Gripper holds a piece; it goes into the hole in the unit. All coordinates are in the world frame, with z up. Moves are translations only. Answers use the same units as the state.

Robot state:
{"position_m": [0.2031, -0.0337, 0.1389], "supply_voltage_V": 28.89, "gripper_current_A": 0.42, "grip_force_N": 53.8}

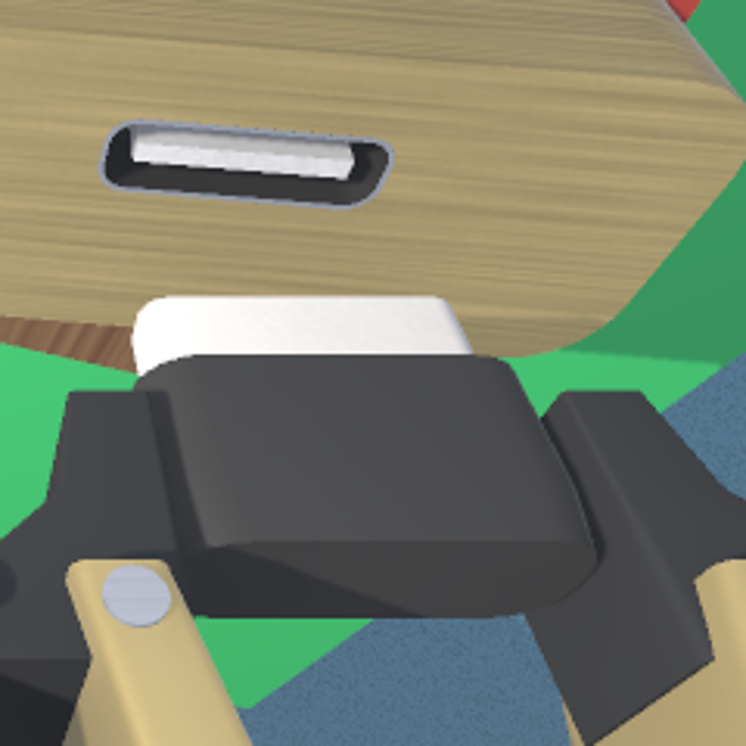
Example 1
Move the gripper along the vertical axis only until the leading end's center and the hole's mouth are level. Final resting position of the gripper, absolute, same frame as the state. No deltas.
[0.2031, -0.0337, 0.1154]

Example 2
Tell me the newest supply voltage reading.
28.89 V

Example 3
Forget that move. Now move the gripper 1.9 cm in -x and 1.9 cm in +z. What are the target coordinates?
[0.1841, -0.0337, 0.1579]
